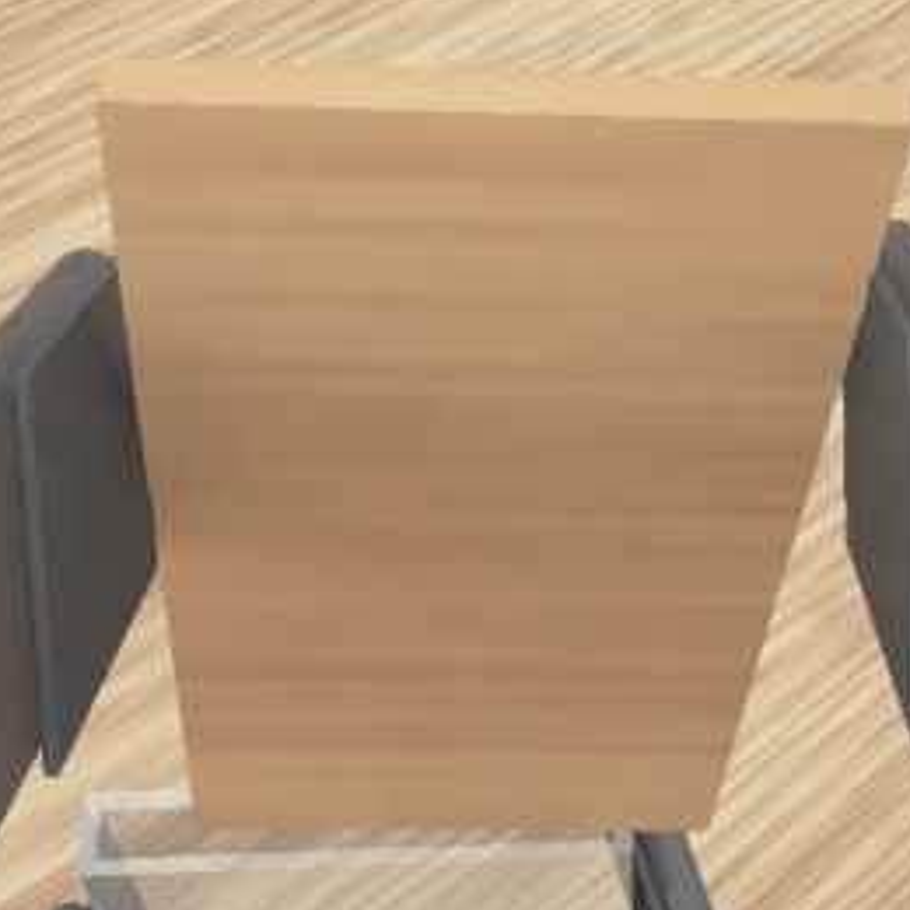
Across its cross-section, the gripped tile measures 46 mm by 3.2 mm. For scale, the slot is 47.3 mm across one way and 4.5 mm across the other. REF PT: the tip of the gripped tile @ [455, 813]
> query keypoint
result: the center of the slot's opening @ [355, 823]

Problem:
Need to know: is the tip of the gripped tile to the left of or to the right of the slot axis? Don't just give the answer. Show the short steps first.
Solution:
Leading end at [455, 813], slot at [355, 823]
Gap along the axis ≈ 2.4 mm
Pushed straight in, it lands at [456, 824]
Its miss has a component of 99.1 px right
Scale that way ≈ 11.1 px/mm
Offset = 99.1 / 11.1 = 8.9 mm
Answer: right
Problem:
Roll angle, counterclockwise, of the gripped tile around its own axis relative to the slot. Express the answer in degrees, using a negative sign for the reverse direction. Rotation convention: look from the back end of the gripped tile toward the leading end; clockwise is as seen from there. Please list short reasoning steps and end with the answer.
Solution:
Across its leading end, its midline runs from [197, 812] to [707, 813]
Matched to the slot, that would run from [197, 812] to [707, 813]
So it's rolled about 0°
Answer: 0
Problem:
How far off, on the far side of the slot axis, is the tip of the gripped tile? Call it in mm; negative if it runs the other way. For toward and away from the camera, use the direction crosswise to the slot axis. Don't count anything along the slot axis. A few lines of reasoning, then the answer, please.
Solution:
Leading end at [455, 813], slot at [355, 823]
Gap along the axis ≈ 2.4 mm
Pushed straight in, it lands at [456, 824]
Its miss has a component of 27.6 px to the near side
Scale that way ≈ 10.66 px/mm
Offset = 27.6 / 10.66 = 2.6 mm
Answer: -2.6
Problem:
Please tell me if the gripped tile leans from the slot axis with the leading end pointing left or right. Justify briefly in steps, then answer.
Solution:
Leading end at [455, 813]
50 mm back along its center line: [477, 532]
If it were straight, that would be at [408, 534]
The difference has a component of 67.5 px right
At about 13.75 px/mm, that's 67.5 / 13.75 = 4.9 mm
Its back end leans asin(4.9 / 50) = 6° that way, so its leading end points left
Answer: left
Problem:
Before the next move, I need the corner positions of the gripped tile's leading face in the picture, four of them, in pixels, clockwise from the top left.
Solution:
[199, 795], [705, 796], [708, 831], [196, 830]
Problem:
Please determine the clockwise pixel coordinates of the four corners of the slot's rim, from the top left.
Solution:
[100, 809], [612, 789], [614, 837], [93, 857]
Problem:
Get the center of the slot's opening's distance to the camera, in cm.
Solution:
20.7 cm
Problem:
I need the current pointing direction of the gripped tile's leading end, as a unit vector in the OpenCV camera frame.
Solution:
[-0.08, 0.68, 0.73]
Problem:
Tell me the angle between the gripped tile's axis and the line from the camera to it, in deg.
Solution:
23
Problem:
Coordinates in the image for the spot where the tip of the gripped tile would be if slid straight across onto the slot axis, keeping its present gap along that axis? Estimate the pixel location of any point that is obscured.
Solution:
[352, 812]
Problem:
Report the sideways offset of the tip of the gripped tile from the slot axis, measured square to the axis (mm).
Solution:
9.3
